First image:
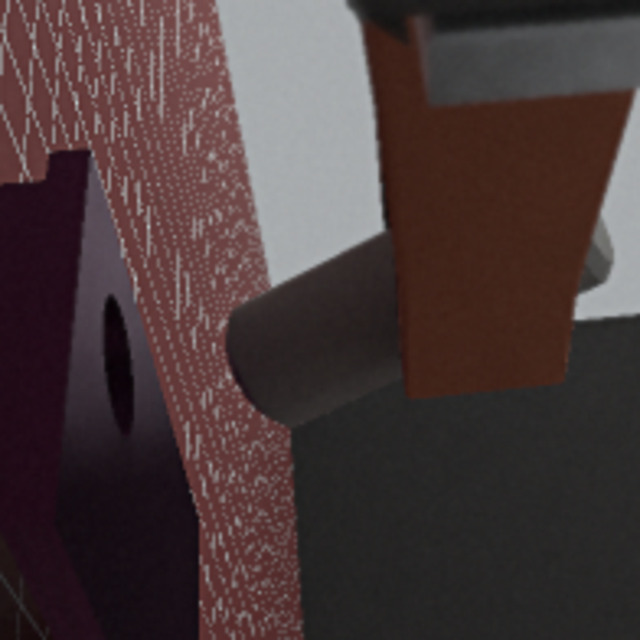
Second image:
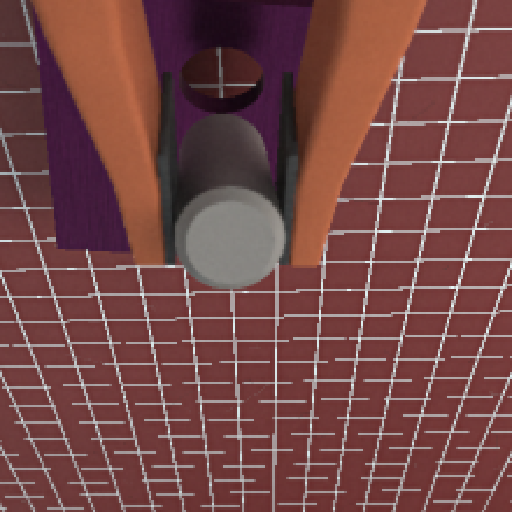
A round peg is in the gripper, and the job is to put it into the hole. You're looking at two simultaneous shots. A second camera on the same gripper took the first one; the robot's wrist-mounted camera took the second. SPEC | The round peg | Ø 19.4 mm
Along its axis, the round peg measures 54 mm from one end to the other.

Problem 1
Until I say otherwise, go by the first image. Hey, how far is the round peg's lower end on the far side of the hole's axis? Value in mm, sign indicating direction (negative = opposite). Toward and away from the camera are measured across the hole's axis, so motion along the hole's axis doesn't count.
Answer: 3.8

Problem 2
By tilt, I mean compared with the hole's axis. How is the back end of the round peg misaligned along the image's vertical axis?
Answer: Tilted up

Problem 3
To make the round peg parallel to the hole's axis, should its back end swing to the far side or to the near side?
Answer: far side

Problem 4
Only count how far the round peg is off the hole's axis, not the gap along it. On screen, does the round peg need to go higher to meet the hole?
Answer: Yes

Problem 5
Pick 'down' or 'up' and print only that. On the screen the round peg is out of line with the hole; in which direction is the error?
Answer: down

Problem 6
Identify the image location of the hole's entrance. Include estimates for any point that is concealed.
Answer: [119, 365]

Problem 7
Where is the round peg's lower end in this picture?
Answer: [257, 370]

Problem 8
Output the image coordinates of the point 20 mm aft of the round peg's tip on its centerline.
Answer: [374, 314]

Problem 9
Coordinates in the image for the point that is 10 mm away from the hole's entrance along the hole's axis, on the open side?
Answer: [190, 358]

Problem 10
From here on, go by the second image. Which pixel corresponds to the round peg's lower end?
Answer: [222, 153]

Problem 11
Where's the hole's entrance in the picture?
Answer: [221, 81]

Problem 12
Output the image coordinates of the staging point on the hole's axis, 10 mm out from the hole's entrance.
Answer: [221, 111]

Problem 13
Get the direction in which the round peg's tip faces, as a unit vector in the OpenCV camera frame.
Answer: [-0.03, -0.42, 0.91]

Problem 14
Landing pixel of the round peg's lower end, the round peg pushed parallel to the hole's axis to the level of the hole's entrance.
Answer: [222, 97]

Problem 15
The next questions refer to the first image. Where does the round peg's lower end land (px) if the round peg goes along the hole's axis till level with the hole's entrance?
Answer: [126, 384]
